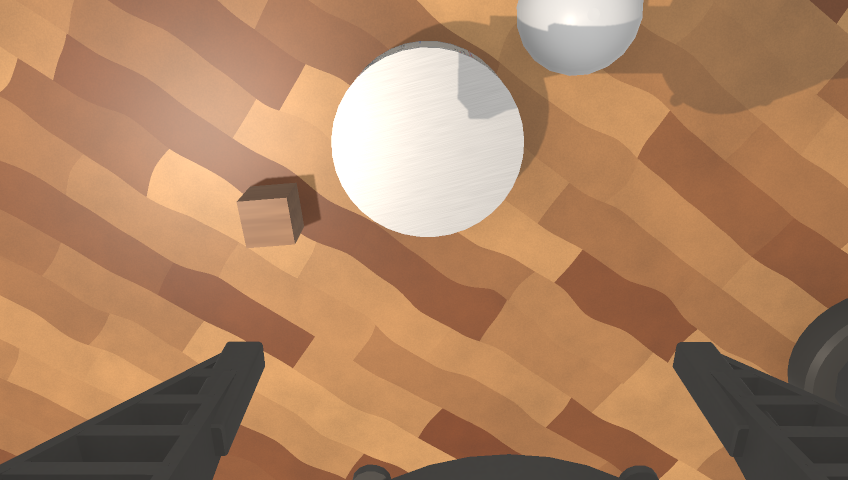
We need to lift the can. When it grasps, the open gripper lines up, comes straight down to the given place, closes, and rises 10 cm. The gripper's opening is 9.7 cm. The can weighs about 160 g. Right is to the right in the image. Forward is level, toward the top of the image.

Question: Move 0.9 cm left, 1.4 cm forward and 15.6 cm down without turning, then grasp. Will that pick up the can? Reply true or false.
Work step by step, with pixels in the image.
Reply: Open fingertips: (324, 142) and (532, 142)
Their height above the table: 2.0 cm
Way in: clear.
The fingers overlap it by 1.5 cm from their tips.
Width at the pads: 8.4 cm
Once gripped, the pads press on it head-on.
Weight: about 160 g
Center of mass: (427, 138), 0.1 cm horizontally from the middle of where it's gripped
The pads can hold that.
Answer: true
